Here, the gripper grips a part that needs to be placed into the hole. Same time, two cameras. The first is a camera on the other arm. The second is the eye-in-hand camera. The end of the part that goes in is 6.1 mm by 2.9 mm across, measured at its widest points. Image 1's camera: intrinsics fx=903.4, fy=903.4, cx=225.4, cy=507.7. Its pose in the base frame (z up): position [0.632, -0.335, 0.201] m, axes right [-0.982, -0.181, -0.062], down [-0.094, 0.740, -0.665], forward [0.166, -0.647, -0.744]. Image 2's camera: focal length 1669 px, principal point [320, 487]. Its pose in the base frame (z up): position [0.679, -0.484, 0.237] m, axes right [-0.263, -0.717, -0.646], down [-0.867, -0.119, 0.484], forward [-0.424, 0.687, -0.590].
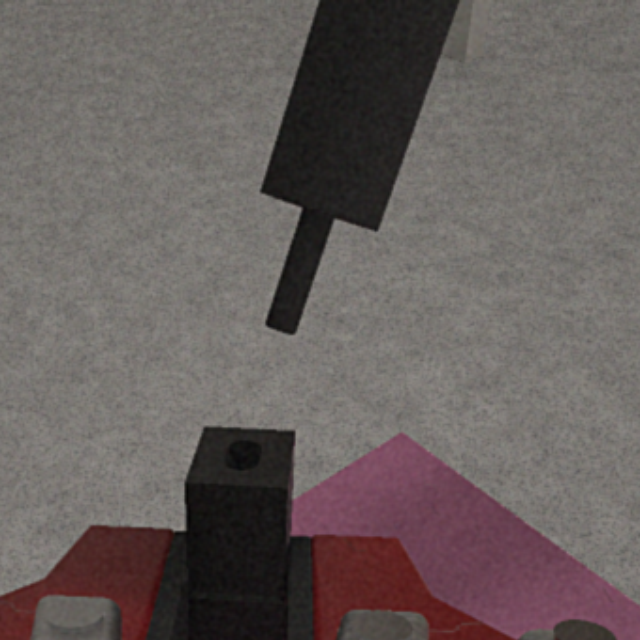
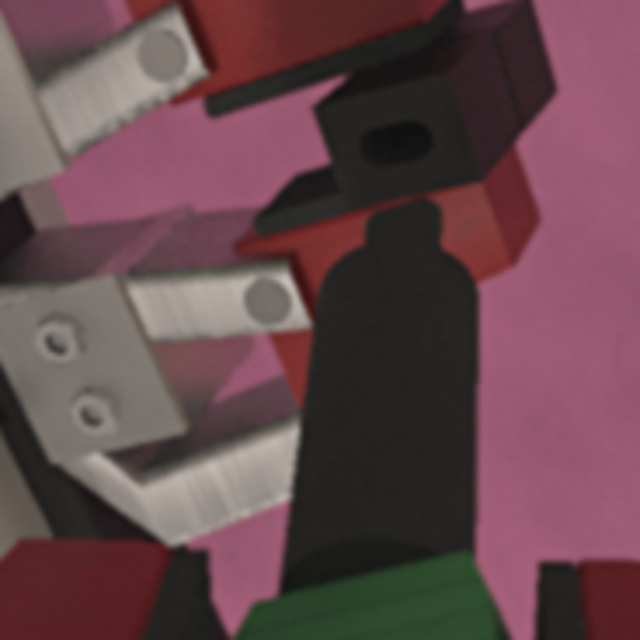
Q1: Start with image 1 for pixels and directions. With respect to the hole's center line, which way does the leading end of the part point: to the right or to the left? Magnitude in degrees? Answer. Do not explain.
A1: Left, 17 degrees
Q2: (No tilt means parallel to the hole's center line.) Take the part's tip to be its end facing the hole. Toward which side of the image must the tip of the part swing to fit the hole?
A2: Right
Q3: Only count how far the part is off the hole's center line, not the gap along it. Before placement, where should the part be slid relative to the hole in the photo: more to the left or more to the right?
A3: It should be slid more to the left.
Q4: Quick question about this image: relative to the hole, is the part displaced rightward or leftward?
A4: It's displaced rightward.
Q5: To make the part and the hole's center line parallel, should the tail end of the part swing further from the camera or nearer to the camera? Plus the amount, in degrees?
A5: Nearer, 11 degrees
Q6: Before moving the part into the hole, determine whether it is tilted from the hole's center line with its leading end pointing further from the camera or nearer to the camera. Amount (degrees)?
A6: Nearer, 11 degrees
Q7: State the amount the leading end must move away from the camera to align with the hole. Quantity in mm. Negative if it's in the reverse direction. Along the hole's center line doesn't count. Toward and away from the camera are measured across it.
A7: -4
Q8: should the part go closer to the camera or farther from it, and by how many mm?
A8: closer to the camera, 4 mm
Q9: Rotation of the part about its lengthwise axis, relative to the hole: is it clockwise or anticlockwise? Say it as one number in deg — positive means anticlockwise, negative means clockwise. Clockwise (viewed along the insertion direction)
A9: 0
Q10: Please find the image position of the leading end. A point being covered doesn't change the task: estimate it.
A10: [280, 328]
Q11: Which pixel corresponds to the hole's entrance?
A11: [243, 454]
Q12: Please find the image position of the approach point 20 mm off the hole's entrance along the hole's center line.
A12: [245, 236]
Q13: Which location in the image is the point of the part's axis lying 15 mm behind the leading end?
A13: [336, 159]
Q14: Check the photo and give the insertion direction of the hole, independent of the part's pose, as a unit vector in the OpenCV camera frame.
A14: [0.00, 0.87, 0.49]
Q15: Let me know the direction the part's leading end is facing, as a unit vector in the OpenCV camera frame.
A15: [-0.30, 0.90, 0.30]
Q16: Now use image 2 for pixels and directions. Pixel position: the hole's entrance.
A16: [396, 144]
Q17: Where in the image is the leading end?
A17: [403, 218]
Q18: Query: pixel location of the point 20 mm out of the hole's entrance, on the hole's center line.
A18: [300, 238]
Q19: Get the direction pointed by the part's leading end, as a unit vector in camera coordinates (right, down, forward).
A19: [0.08, -0.68, 0.73]
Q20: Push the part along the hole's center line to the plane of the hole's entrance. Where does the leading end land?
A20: [450, 167]
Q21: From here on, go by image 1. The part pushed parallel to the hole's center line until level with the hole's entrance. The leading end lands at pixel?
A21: [276, 439]
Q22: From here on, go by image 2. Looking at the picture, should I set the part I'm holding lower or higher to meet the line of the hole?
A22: higher
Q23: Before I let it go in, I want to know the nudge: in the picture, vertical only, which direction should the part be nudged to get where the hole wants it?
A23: Up
